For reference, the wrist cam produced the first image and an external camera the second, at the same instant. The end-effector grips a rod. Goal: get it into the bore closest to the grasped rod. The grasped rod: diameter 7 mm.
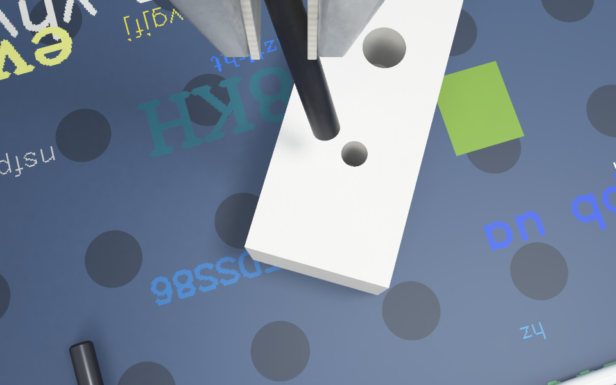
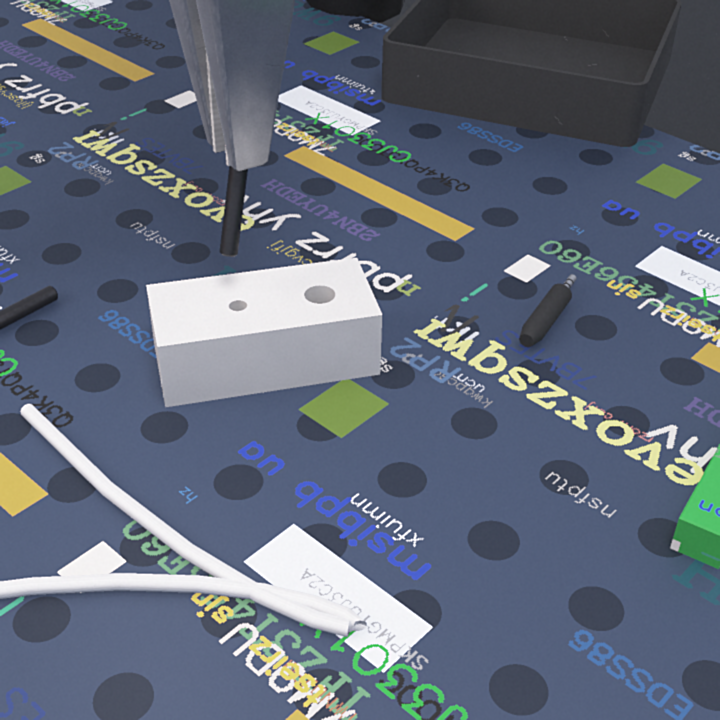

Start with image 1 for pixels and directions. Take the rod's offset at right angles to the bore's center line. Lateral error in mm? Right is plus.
-8.1 mm

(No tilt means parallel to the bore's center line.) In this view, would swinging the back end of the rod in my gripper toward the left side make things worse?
Yes

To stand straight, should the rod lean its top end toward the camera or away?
toward
